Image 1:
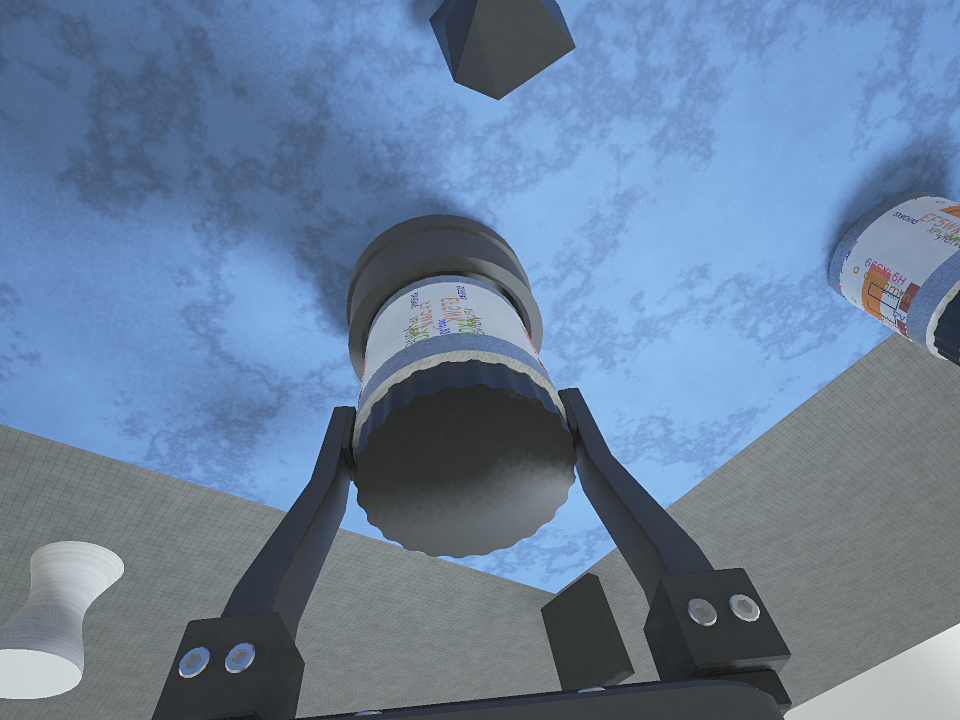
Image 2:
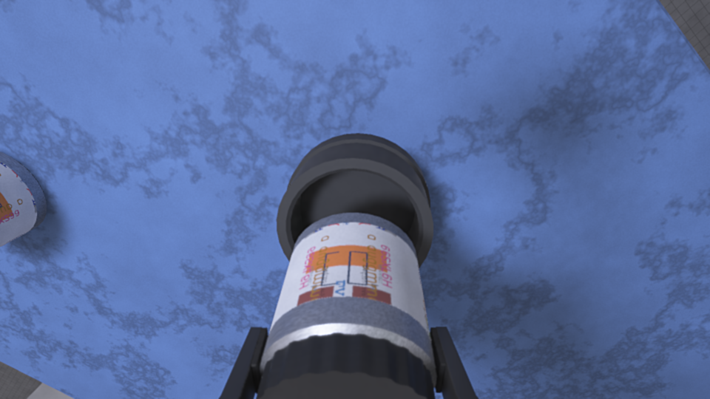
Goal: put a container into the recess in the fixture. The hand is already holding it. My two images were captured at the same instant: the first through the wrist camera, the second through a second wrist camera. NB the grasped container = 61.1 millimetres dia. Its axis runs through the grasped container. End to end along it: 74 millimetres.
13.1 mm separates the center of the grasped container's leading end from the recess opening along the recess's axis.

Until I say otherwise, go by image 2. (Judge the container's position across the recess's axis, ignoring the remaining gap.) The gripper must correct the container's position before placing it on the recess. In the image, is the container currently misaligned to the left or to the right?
To the right

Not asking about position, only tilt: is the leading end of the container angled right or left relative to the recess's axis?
left

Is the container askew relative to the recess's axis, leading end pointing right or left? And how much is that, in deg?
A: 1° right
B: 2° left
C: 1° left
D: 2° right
B

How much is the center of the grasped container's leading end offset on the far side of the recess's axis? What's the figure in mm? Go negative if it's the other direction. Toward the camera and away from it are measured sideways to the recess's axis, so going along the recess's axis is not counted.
+7.9

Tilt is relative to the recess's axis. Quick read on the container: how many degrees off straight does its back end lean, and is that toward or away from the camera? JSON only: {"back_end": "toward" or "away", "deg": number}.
{"back_end": "away", "deg": 7}
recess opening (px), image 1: [448, 346]
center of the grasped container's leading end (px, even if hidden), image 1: [447, 348]
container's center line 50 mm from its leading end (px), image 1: [459, 424]
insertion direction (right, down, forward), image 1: [-0.16, -0.57, 0.81]
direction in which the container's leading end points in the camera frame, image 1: [-0.12, -0.46, 0.88]
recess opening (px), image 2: [353, 233]
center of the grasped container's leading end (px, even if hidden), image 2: [354, 260]
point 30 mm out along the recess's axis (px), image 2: [348, 267]
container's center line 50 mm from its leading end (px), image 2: [349, 352]
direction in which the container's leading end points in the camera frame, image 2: [0.04, -0.54, 0.84]
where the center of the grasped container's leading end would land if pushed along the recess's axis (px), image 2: [356, 246]
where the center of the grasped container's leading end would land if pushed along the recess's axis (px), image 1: [443, 330]

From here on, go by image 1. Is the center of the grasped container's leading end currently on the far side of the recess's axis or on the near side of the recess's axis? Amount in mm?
near side, 8.2 mm
